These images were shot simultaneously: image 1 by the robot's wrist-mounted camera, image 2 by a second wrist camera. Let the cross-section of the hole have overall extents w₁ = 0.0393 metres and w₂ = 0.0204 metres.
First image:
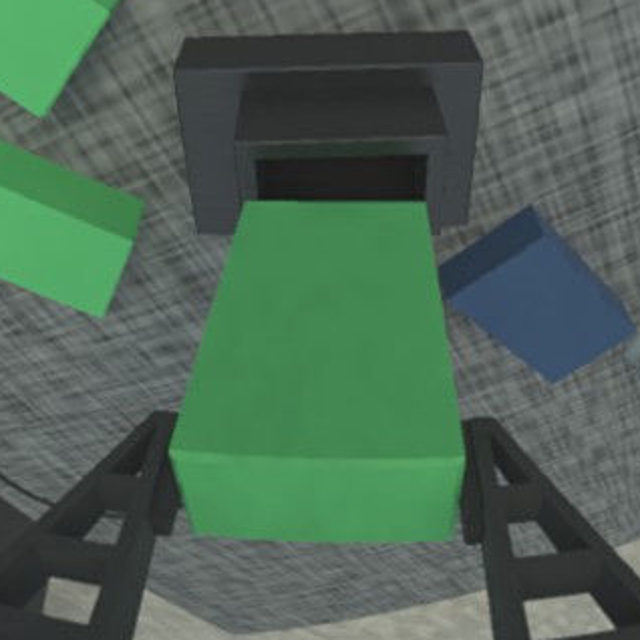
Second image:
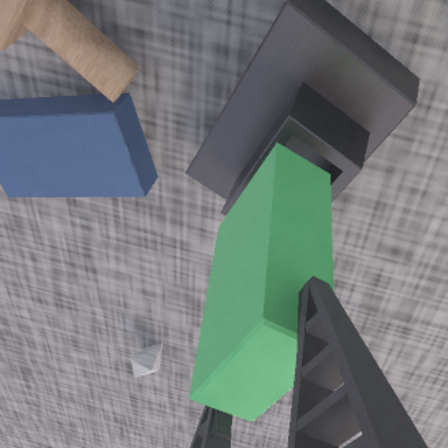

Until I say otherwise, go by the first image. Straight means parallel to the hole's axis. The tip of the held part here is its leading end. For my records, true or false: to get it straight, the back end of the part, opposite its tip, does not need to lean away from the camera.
False
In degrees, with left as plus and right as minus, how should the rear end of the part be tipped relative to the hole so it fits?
-3.7°
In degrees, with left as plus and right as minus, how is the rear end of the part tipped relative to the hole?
+3.7°
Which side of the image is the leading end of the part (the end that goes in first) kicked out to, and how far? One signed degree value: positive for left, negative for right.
-3.7°
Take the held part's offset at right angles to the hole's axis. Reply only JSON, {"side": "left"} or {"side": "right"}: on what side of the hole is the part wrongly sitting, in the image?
{"side": "left"}
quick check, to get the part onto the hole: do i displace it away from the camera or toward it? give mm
toward the camera, 4.4 mm
